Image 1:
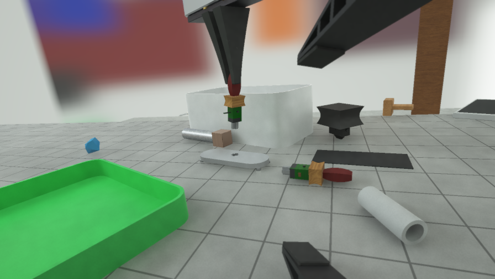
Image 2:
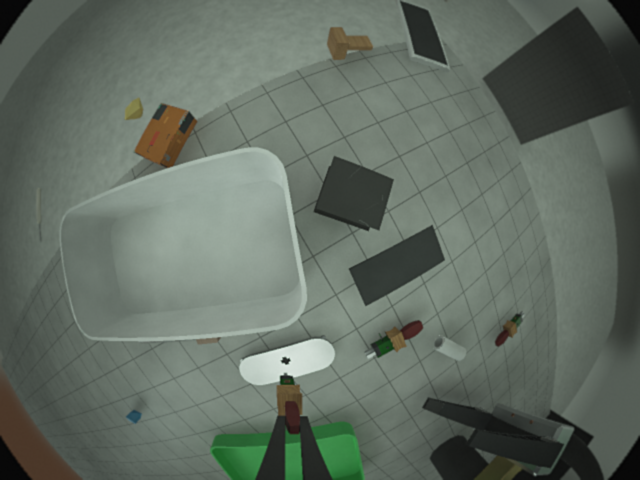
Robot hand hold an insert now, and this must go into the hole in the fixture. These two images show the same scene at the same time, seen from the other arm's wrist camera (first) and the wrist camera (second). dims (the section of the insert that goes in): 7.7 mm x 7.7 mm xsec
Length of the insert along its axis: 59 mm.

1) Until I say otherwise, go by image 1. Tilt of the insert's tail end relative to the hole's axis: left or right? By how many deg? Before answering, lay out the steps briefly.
Leading end at [234, 128]
30 mm back along its center line: [234, 101]
If it were straight, that would be at [231, 101]
The difference has a component of 2.6 px right
At about 0.93 px/mm, that's 2.6 / 0.93 = 2.8 mm
Its tail end leans asin(2.8 / 30) = 5° that way, so its leading end points left
Answer: right, 5 deg
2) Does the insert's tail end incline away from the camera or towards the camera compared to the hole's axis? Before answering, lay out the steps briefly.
If it were straight, the insert would be seen about 77° from end-on
It's seen about 73° from end-on
Its tail end leans 77 - 73 = 4° towards the camera, so its leading end points away from the camera
Answer: towards
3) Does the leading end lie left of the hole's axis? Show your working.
Leading end at [234, 128], hole at [235, 154]
Gap along the axis ≈ 30.3 mm
Pushed straight in, it lands at [237, 153]
Its miss has a component of 2.8 px right
Scale that way ≈ 0.88 px/mm
Offset = 2.8 / 0.88 = 3.2 mm
Answer: no
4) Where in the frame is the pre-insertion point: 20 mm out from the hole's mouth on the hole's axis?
[233, 137]
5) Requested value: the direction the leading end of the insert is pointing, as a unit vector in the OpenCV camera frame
[-0.01, 0.94, 0.33]
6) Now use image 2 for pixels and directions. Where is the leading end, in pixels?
[285, 376]
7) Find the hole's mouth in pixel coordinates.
[285, 360]
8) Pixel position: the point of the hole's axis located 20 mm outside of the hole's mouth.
[285, 372]
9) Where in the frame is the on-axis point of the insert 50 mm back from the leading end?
[292, 419]
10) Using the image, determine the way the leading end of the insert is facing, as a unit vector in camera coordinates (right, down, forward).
[-0.21, 0.03, 0.98]
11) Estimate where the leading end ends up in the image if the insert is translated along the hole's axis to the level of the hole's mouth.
[286, 357]
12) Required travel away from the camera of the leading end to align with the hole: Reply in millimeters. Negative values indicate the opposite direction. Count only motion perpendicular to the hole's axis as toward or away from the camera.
+3.4
